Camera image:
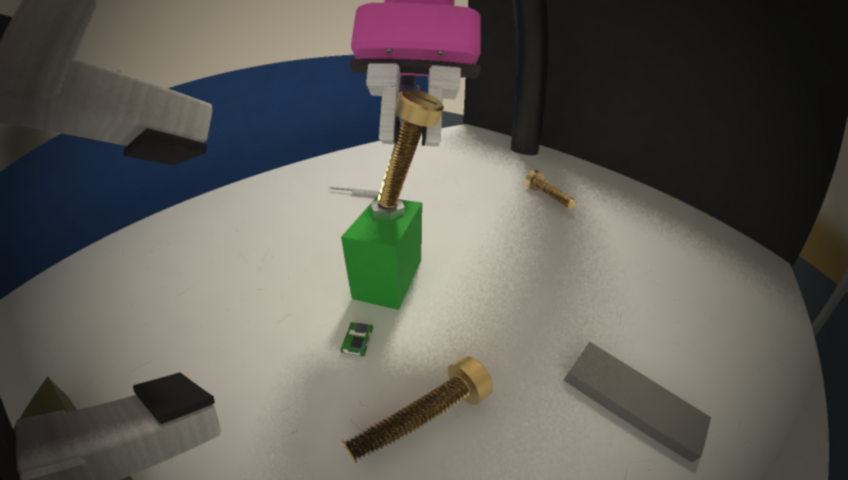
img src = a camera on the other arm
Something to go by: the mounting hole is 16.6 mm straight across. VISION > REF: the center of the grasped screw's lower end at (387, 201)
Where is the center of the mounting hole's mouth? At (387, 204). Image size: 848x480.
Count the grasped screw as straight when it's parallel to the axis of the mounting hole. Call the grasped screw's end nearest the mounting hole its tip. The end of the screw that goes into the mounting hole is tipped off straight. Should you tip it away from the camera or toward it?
toward
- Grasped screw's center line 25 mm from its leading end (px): (395, 177)
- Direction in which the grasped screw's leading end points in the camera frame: [-0.31, 0.65, 0.69]
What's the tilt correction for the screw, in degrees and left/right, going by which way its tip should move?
16° right
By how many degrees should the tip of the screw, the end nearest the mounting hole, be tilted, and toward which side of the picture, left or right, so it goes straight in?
16° to the right
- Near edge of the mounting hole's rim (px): (387, 209)
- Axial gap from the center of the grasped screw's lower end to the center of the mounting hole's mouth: 2.8 mm
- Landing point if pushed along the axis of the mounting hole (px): (387, 204)
